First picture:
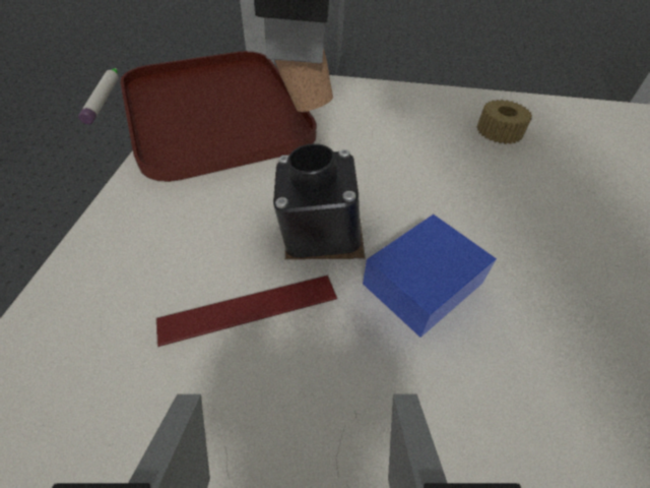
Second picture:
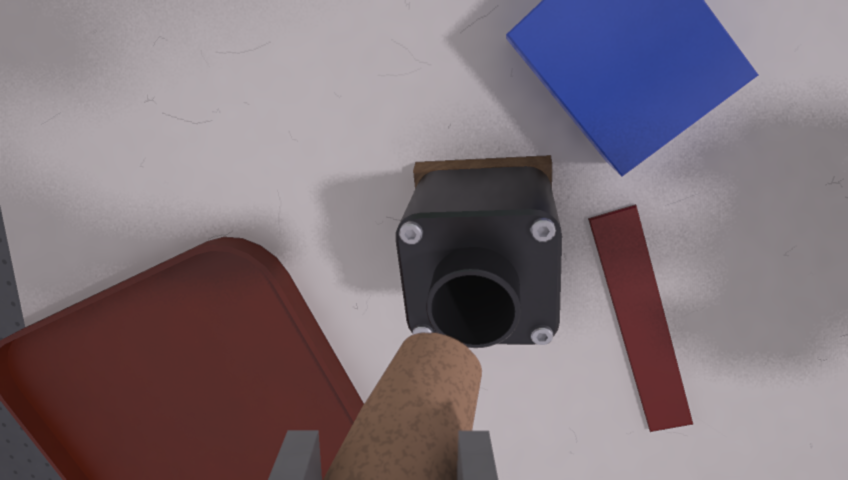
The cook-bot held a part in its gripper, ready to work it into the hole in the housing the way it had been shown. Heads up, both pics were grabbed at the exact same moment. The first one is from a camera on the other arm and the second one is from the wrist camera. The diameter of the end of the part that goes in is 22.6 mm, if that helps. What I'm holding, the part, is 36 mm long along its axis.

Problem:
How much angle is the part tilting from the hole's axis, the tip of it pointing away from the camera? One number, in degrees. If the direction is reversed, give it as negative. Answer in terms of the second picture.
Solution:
-13.2

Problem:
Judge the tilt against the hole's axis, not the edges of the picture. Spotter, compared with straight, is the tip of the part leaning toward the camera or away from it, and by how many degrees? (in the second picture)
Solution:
Toward the camera, 13.2°

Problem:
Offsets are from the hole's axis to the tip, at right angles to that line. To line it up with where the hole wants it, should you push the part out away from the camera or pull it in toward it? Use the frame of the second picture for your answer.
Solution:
Push out

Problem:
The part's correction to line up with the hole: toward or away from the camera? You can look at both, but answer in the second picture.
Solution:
Away

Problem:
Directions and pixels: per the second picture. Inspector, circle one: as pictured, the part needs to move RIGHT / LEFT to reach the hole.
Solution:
Right

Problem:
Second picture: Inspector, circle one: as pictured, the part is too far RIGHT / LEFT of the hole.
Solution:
Left

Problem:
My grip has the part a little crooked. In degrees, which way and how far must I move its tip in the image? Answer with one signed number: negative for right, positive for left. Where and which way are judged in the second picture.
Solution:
9.6°

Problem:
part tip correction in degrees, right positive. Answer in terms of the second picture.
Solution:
-9.6
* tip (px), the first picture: (314, 102)
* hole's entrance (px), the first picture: (310, 157)
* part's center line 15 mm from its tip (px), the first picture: (305, 72)
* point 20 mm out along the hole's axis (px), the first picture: (305, 125)
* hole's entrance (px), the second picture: (472, 311)
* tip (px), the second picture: (440, 362)
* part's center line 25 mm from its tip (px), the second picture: (400, 466)
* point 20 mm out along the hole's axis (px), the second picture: (467, 358)
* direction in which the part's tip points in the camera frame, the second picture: [0.33, -0.60, 0.73]
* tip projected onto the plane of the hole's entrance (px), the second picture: (452, 294)
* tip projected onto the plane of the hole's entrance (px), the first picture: (320, 150)
